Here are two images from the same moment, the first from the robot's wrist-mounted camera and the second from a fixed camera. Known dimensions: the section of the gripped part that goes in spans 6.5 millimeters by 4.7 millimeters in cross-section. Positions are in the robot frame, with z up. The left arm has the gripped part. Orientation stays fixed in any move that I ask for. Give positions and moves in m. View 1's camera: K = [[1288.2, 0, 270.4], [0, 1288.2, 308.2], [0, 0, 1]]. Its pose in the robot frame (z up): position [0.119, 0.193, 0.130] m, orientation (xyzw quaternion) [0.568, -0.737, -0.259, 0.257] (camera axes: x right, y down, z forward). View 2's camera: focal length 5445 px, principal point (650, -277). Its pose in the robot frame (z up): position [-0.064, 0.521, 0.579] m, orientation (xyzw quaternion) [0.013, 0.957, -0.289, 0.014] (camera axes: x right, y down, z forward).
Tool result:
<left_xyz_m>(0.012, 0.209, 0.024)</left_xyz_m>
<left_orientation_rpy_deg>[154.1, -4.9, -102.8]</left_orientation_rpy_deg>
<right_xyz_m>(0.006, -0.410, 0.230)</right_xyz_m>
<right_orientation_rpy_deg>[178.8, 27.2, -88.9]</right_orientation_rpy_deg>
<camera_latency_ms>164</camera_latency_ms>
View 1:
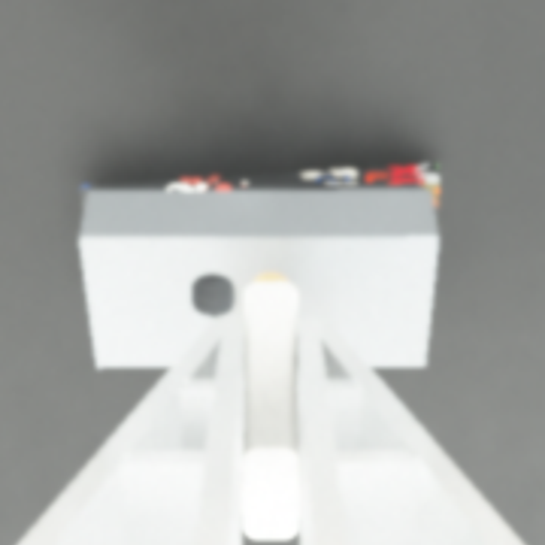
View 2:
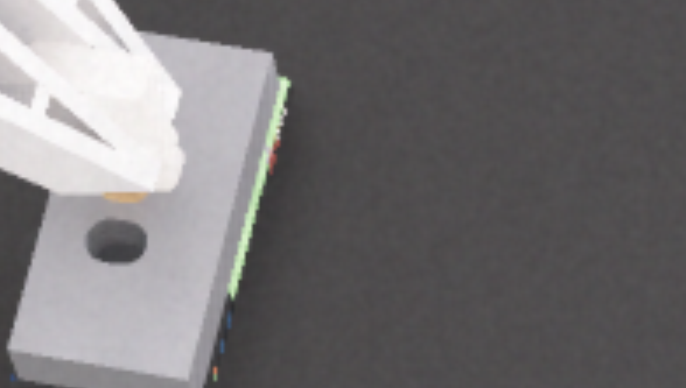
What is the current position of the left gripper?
(0.012, 0.209, 0.024)

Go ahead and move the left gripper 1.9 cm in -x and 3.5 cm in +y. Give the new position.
(-0.007, 0.244, 0.024)

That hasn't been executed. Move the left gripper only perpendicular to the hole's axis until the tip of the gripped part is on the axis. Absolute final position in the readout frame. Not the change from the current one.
(0.013, 0.216, 0.023)
